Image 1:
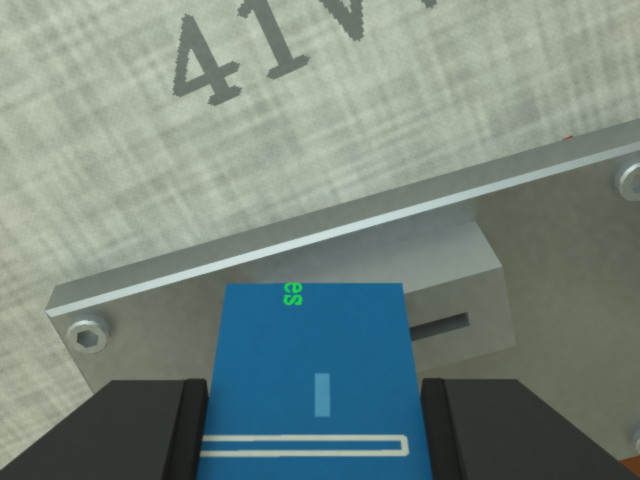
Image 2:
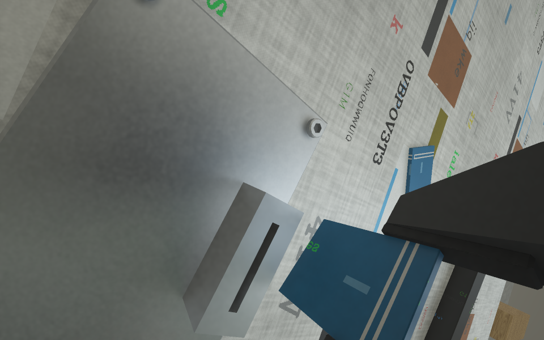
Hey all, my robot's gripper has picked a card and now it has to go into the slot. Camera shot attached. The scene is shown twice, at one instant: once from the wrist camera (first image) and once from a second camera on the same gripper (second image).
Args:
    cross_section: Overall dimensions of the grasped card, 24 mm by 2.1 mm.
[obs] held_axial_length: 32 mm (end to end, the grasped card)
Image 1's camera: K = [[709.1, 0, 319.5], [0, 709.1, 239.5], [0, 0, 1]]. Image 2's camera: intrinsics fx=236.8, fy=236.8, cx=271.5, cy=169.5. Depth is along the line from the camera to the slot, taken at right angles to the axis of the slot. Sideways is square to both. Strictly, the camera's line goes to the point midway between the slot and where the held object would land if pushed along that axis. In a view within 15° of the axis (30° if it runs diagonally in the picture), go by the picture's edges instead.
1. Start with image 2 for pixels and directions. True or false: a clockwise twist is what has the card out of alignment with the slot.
True
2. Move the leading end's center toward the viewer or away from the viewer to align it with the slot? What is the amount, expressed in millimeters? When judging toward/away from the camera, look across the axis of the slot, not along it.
toward, 10.8 mm
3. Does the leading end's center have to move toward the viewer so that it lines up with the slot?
yes
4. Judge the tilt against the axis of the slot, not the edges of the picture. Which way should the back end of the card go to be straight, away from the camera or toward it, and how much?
Away from the camera, 7 degrees.
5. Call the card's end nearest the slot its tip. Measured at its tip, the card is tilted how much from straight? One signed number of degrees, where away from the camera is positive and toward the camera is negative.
+7°
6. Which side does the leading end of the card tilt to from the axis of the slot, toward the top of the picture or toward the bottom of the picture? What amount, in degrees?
down, 5 degrees
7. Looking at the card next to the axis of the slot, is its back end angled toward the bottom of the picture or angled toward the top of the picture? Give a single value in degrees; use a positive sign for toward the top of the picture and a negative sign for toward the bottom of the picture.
+5
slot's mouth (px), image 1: (388, 340)
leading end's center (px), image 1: (314, 288)
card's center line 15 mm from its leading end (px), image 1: (314, 369)
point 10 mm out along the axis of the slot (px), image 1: (401, 385)
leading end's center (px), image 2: (304, 254)
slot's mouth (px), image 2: (254, 266)
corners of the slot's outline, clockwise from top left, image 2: (272, 222), (279, 225), (236, 312), (228, 311)
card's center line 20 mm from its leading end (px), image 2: (361, 283)
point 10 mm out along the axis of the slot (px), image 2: (275, 288)
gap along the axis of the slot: 1.2 mm
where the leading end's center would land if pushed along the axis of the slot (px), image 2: (301, 252)
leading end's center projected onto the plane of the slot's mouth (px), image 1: (313, 283)
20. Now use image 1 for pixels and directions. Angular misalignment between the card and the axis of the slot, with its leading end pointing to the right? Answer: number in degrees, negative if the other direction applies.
+6
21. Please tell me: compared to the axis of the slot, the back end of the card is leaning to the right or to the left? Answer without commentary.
left
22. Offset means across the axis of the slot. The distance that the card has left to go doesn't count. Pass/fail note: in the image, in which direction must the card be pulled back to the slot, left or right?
Right
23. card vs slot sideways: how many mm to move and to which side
8.7 mm, right
